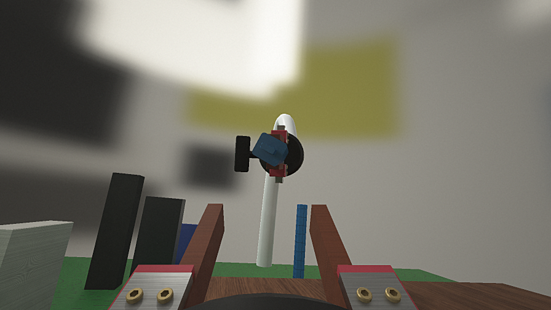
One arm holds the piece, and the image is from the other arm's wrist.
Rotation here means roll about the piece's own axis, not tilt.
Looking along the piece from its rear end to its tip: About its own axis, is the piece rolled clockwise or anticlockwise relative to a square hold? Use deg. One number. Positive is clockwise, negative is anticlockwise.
-27
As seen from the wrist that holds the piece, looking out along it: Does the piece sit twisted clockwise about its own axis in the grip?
no
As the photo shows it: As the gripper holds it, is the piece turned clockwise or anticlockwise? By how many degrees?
clockwise, 27 deg
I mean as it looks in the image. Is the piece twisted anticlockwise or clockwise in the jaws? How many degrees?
clockwise, 27 deg
